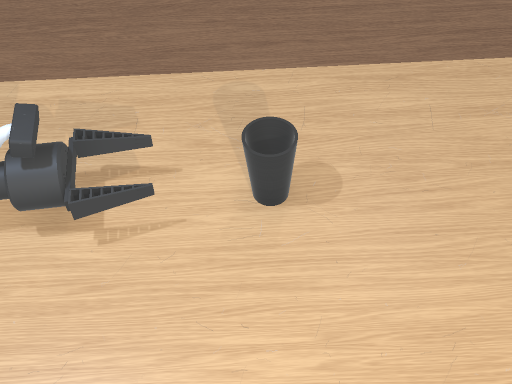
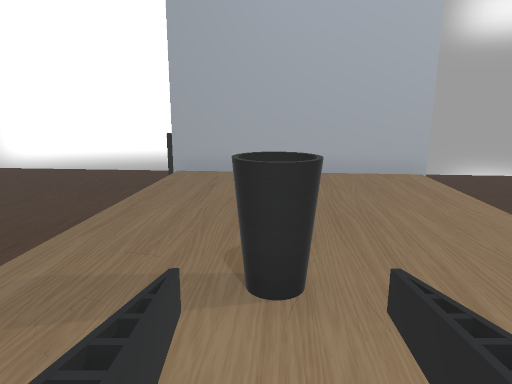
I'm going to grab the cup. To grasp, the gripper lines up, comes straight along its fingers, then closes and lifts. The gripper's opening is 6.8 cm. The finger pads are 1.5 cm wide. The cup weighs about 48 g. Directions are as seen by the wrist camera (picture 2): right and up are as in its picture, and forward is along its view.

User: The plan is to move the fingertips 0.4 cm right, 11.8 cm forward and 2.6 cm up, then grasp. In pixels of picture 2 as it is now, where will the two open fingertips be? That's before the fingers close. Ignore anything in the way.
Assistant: (224, 201) and (328, 201)

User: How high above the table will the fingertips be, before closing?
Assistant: 6.3 cm

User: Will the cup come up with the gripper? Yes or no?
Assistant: Yes

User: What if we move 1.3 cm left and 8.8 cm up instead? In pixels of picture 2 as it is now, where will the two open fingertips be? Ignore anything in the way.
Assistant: (141, 18) and (350, 19)

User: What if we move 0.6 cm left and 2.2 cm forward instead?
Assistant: (176, 274) and (352, 274)

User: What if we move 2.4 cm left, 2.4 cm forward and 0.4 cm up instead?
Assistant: (132, 264) and (305, 264)

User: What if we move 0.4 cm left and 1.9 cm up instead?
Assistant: (168, 230) and (376, 231)
